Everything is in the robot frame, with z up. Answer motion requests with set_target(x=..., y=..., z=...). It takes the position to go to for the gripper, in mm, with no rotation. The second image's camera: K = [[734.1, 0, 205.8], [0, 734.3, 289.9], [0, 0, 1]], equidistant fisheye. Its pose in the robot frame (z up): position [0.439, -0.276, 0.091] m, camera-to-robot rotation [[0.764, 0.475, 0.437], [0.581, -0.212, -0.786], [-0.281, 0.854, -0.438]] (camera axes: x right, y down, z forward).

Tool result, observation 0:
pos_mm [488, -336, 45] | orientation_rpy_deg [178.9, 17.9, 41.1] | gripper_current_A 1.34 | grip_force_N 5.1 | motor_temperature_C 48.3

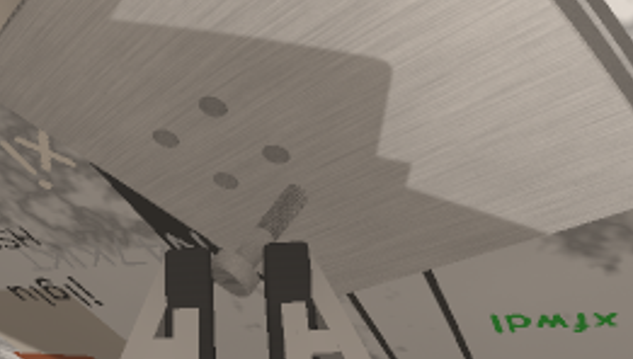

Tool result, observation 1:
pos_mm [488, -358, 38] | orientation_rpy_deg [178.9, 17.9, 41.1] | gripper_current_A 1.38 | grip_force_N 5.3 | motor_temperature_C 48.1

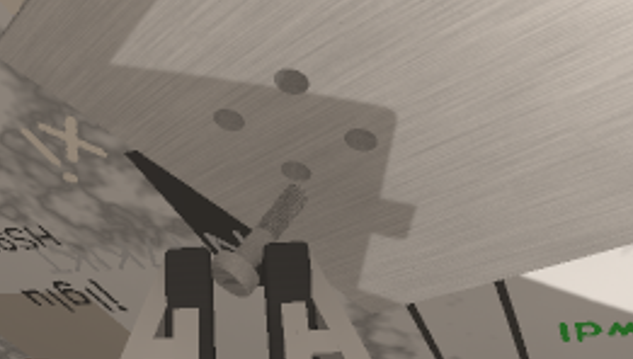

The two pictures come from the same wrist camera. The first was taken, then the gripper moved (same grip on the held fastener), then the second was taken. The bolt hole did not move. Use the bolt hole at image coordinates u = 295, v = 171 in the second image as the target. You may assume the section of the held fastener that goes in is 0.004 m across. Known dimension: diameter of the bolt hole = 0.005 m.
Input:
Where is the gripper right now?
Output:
[488, -358, 38]
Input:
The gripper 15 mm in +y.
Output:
set_target(x=488, y=-343, z=38)
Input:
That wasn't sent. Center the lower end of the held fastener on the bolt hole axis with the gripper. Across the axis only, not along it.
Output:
set_target(x=488, y=-360, z=38)
